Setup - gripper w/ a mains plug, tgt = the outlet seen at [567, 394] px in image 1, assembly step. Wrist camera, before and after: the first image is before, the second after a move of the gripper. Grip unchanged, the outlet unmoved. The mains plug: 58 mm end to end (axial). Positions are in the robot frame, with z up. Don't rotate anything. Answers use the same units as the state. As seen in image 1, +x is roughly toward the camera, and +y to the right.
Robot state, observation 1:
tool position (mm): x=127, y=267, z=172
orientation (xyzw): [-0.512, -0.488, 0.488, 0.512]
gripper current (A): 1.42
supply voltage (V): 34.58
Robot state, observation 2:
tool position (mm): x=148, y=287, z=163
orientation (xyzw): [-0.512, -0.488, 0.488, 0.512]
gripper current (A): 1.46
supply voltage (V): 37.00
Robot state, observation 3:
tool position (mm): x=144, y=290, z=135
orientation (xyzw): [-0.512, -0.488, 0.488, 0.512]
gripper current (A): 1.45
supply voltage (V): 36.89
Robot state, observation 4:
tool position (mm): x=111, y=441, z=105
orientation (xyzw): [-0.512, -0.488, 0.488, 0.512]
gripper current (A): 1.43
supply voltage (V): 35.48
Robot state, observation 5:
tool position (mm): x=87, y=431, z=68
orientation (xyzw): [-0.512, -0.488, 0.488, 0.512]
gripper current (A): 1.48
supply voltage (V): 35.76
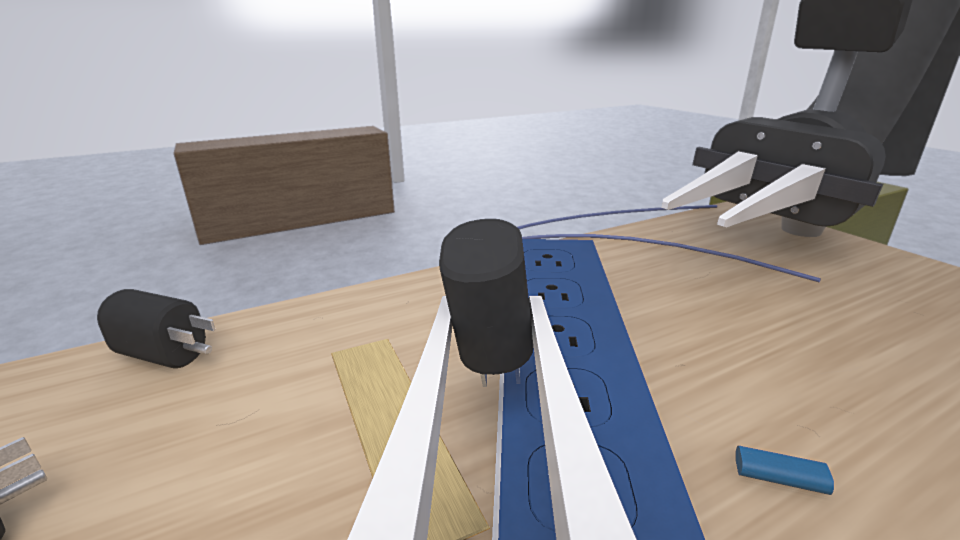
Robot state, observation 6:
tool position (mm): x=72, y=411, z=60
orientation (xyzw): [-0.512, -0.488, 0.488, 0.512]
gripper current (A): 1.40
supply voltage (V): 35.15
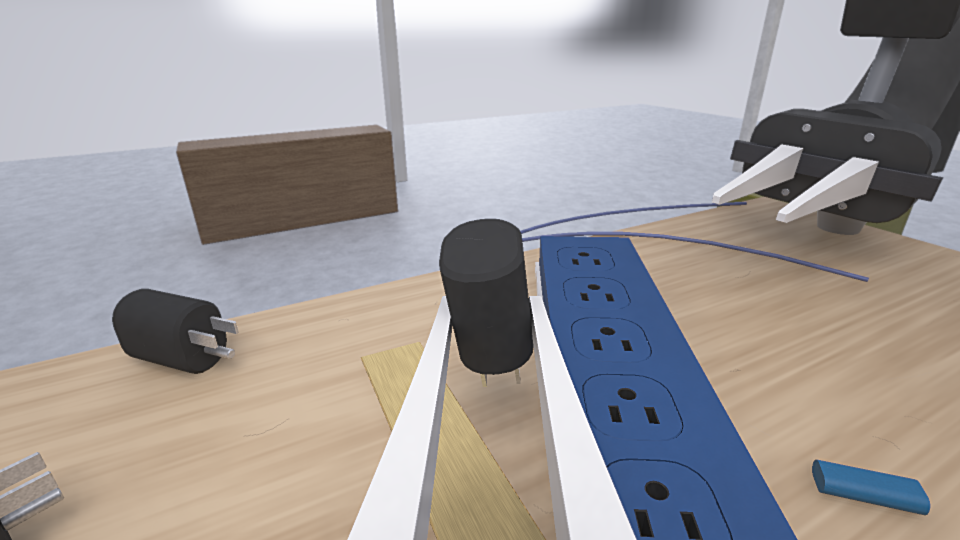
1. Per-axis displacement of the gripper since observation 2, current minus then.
x=-76, y=124, z=-103
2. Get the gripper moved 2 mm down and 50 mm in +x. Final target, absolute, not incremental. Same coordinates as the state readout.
x=122, y=411, z=58
